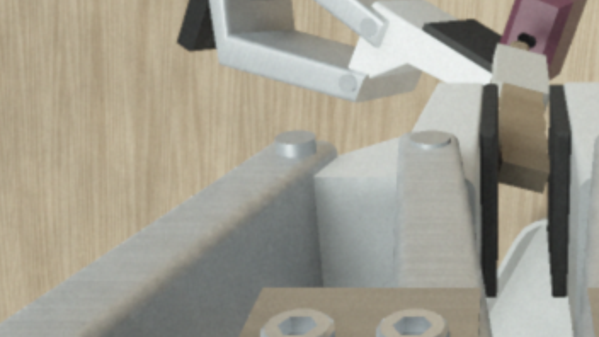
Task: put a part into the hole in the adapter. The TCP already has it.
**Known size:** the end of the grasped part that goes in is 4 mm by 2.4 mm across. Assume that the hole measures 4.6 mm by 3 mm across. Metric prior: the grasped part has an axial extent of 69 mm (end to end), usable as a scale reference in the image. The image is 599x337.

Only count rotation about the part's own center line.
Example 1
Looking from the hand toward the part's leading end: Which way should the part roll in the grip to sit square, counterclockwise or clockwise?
Counterclockwise
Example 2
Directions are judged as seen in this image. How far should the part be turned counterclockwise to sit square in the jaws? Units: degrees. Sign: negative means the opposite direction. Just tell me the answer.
+15
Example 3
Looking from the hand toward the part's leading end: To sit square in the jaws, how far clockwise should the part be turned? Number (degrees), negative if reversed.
-15
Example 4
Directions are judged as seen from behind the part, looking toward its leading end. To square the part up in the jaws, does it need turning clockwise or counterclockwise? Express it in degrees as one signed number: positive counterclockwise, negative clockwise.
+15
